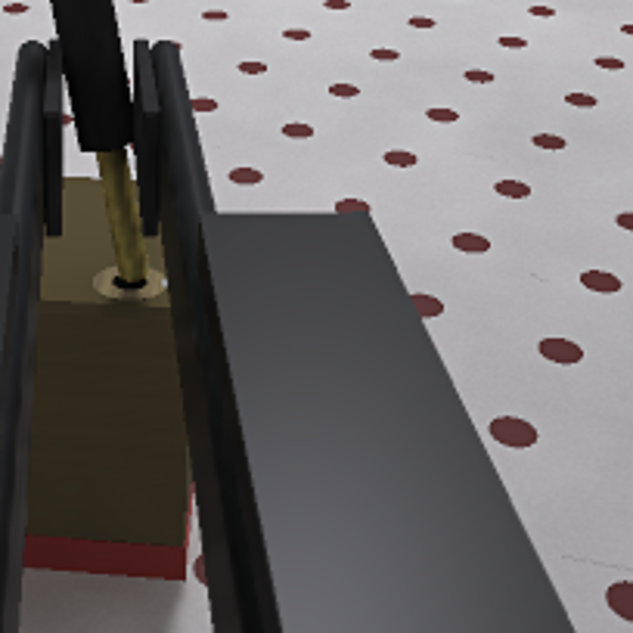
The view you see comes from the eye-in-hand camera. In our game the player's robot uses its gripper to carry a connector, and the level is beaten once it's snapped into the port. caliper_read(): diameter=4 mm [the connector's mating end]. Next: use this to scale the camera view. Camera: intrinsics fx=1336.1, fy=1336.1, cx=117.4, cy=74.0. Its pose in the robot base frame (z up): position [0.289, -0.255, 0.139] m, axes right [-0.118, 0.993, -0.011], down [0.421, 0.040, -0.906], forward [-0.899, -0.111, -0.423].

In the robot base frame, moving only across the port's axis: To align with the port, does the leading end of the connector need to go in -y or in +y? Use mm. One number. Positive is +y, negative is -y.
-1.0

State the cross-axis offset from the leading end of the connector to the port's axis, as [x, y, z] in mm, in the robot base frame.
[-2.6, -1.0, -0.3]

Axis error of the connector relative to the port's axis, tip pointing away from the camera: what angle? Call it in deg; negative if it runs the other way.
-11

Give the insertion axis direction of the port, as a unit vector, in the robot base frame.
[0.12, 0.00, -0.99]

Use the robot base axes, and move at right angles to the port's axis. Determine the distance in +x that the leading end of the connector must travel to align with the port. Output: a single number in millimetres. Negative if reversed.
-2.6

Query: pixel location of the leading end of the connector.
[135, 278]

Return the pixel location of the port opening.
[129, 282]

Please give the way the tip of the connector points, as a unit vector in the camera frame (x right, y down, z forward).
[0.19, 0.97, 0.12]

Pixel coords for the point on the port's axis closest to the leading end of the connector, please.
[130, 268]

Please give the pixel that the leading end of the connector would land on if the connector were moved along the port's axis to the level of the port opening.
[135, 291]
